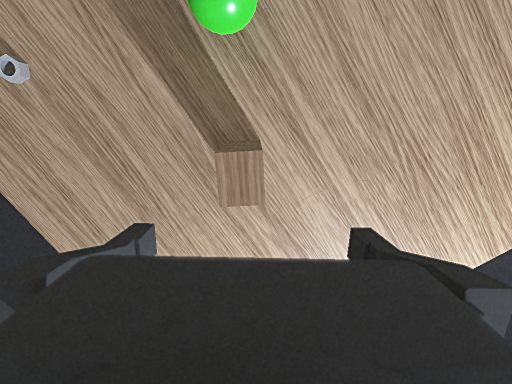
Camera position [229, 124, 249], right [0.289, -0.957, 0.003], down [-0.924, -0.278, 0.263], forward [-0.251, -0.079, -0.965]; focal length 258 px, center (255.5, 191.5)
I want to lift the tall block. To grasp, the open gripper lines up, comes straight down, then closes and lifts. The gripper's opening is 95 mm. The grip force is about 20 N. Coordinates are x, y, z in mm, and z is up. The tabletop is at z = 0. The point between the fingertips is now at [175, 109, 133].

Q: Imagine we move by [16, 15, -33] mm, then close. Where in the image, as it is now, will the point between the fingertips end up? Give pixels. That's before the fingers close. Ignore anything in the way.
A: [237, 185]

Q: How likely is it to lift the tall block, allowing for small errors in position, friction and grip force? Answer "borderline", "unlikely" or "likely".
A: unlikely

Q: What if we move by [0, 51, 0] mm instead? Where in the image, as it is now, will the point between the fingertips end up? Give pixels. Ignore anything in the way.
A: [150, 212]

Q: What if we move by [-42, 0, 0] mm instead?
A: [230, 308]
